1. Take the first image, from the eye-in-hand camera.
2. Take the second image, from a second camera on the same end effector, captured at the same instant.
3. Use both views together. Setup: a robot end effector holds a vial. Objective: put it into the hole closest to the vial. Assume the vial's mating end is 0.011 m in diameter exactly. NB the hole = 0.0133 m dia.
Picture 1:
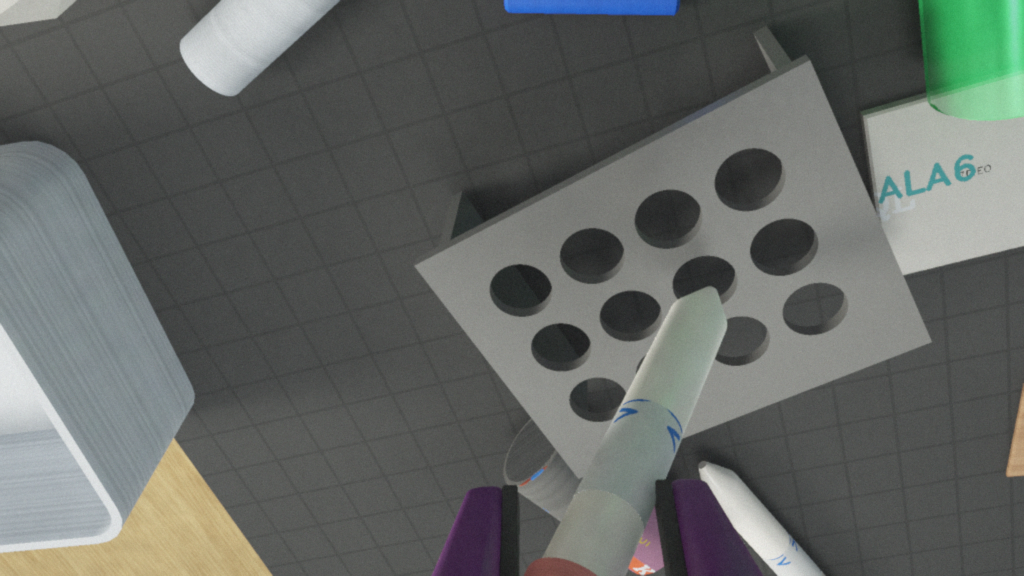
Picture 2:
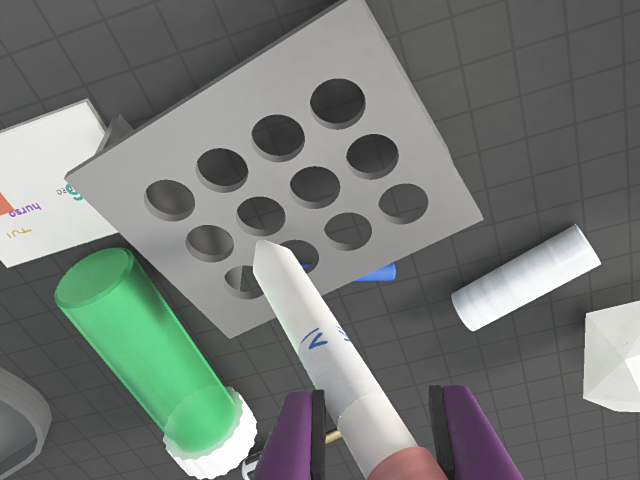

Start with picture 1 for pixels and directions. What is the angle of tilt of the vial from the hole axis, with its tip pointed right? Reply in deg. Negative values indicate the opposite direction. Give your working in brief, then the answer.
Tip at [710, 292]
50 mm back along its center line: [630, 466]
If it were straight, that would be at [758, 478]
The difference has a component of 122.1 px left
At about 6.76 px/mm, that's 122.1 / 6.76 = 18.1 mm
Its rear end leans asin(18.1 / 50) = 21° that way, so its tip points right
Answer: 21
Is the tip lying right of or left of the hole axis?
right
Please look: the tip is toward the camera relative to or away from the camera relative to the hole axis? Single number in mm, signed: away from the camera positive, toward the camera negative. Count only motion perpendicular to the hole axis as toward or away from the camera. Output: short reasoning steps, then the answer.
Picture 1: tip at [710, 292], hole at [704, 283]
Picture 2: tip at [261, 243], hole at [260, 217]
Let g be the gap along the axis, d the offset away from picture 1's camera, and s the offset to the right in picture 1
s ≈ 0.7 mm
In picture 1 it looks 2.0 mm out along the axis: 0.55 g + 0.83 d = 2.0
In picture 2 it looks 6.9 mm out along the axis: 0.59 g - 0.73 d + 0.35 s = 6.9
Solving: g = 7.8 mm, d = -2.8 mm
Answer: -2.8
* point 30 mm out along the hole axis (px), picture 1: [727, 374]
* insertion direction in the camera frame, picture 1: [0.06, -0.54, 0.84]
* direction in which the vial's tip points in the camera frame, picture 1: [0.42, -0.53, 0.74]
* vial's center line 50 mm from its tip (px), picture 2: [340, 376]
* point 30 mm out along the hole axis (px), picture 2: [254, 293]
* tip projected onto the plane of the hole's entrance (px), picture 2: [262, 225]
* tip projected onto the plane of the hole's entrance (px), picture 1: [705, 271]
